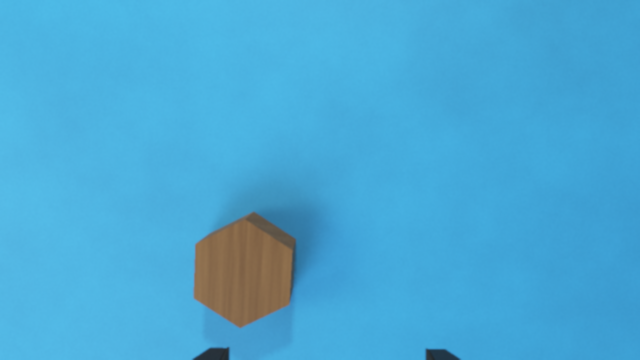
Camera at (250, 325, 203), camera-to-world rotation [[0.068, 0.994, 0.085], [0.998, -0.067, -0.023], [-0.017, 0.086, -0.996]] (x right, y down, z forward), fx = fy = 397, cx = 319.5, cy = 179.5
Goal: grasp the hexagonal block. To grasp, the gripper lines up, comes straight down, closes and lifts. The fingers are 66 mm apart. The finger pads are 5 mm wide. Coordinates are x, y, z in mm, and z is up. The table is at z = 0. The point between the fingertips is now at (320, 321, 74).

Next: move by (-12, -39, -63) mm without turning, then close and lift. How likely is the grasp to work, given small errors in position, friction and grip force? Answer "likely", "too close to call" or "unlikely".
likely
